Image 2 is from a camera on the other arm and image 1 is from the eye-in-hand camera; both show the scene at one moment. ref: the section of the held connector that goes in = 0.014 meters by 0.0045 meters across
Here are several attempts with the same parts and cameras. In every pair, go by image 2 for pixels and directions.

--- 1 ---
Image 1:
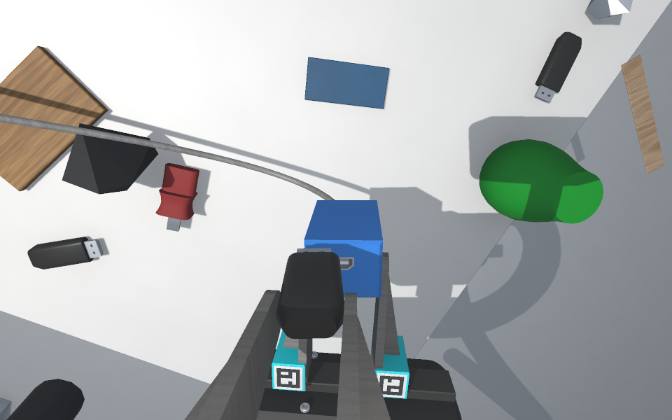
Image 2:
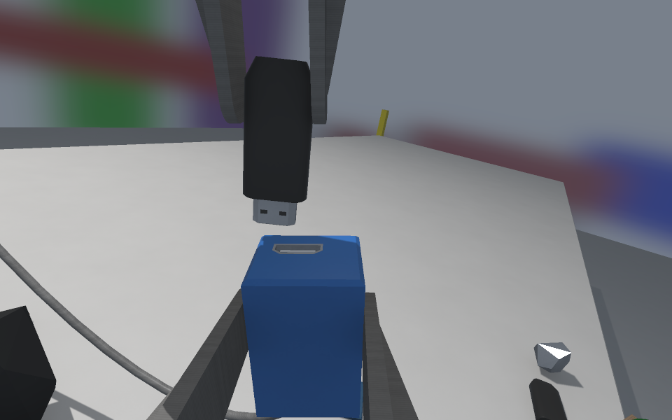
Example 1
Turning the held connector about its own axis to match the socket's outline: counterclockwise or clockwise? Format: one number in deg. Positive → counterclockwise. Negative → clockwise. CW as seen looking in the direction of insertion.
1.1
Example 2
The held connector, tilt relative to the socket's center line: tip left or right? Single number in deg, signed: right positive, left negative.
-6.0
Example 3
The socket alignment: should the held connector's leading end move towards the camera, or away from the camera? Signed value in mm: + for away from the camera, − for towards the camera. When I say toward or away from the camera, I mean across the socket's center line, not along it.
-9.3
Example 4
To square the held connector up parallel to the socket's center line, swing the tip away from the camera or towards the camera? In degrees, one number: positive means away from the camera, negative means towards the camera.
2.4
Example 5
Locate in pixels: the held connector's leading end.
(274, 222)
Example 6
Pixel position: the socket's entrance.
(297, 248)
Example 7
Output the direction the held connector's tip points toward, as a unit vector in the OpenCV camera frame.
[-0.10, 0.94, 0.34]

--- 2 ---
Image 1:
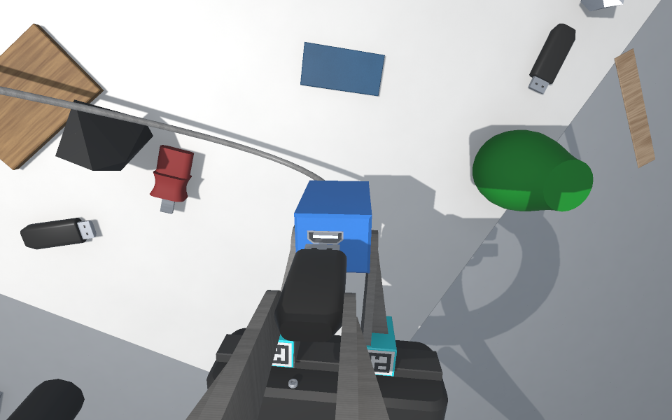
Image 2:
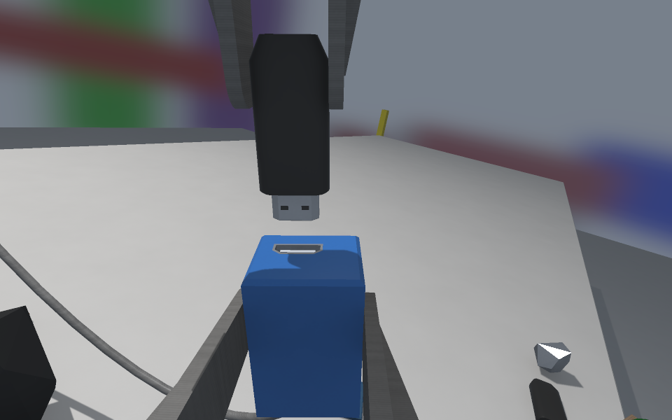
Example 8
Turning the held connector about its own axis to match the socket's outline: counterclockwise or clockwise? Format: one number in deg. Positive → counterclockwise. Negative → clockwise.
0.0
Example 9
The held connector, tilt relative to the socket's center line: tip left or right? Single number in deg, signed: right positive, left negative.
0.0
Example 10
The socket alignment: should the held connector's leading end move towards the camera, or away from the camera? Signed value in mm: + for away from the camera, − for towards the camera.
0.0
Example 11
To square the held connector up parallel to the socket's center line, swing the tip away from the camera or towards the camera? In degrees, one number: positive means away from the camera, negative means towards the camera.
0.0
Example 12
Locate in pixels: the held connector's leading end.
(296, 217)
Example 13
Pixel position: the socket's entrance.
(297, 248)
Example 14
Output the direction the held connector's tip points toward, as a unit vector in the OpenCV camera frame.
[-0.01, 0.92, 0.39]

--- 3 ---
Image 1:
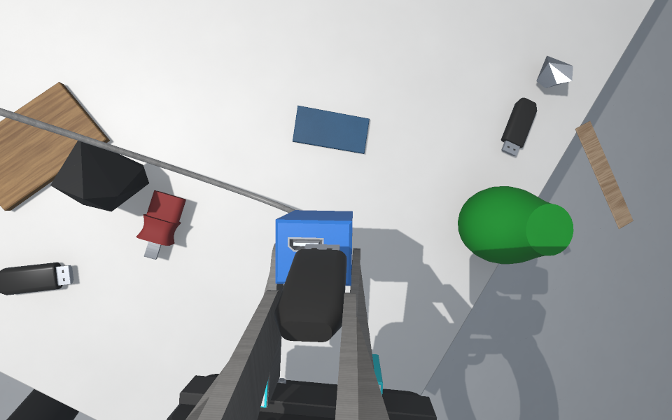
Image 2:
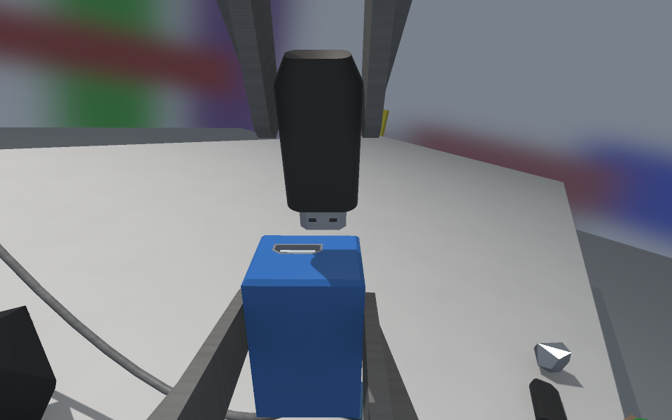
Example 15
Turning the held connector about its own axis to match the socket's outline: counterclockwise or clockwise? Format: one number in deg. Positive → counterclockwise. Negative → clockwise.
0.0
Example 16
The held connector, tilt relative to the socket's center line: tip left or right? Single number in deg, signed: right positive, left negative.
1.7
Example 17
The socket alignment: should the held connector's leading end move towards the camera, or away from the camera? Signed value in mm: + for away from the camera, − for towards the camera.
0.7
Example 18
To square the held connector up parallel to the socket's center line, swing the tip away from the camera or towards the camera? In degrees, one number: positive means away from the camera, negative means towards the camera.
-16.3
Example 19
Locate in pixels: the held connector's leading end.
(323, 225)
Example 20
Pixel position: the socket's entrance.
(297, 248)
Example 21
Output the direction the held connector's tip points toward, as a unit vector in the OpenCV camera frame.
[0.00, 0.77, 0.63]

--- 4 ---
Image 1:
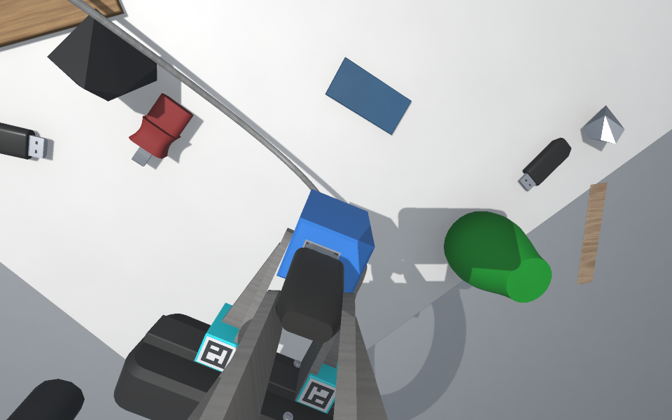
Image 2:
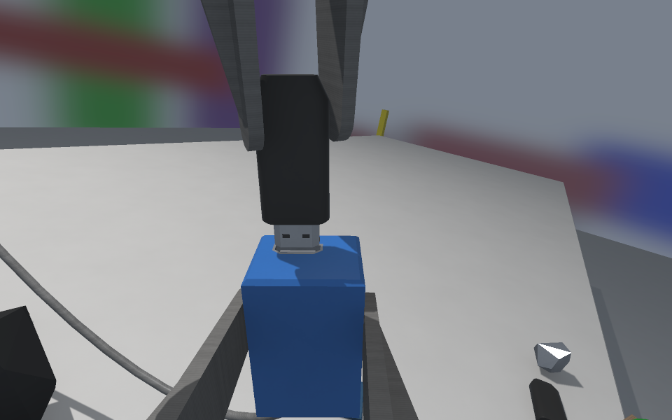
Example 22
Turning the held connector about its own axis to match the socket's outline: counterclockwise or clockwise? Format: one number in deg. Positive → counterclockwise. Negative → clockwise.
0.0
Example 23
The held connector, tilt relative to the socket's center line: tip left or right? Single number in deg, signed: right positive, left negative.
0.1
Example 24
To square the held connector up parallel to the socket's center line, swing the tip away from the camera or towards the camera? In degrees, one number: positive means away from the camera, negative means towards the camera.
-0.1
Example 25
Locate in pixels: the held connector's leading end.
(297, 244)
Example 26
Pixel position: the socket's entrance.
(297, 248)
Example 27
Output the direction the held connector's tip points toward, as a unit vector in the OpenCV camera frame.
[0.00, 0.92, 0.39]

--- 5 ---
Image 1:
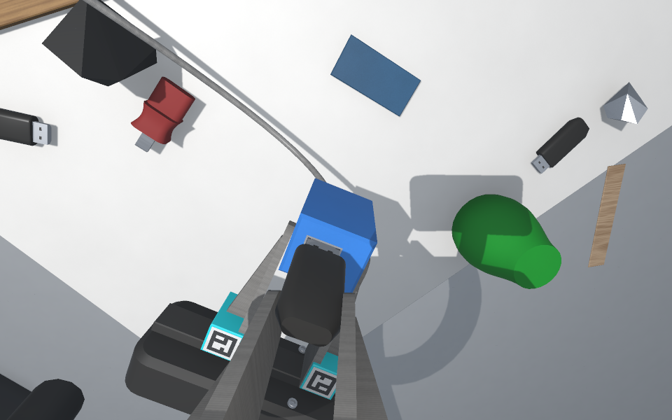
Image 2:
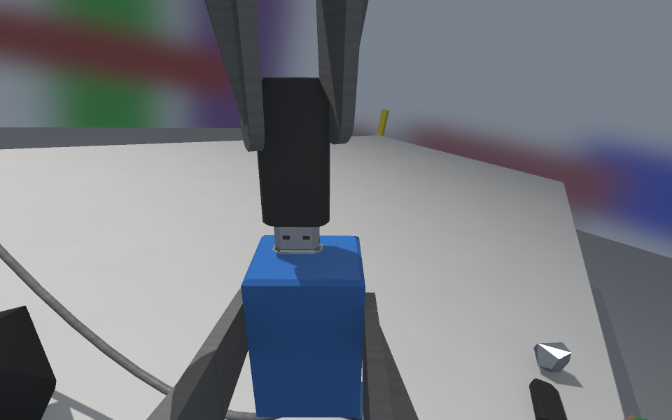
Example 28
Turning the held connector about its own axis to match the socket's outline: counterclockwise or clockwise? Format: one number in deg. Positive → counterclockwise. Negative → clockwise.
0.0
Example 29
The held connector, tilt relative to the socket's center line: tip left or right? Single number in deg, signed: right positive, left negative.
-0.3
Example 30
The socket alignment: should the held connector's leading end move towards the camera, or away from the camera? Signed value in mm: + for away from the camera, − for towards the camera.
-0.2
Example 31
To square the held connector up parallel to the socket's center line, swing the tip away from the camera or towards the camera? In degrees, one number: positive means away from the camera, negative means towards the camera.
0.0
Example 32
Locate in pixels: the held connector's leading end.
(297, 246)
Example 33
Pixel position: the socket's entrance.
(297, 248)
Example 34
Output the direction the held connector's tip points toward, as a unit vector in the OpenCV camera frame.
[-0.01, 0.92, 0.39]
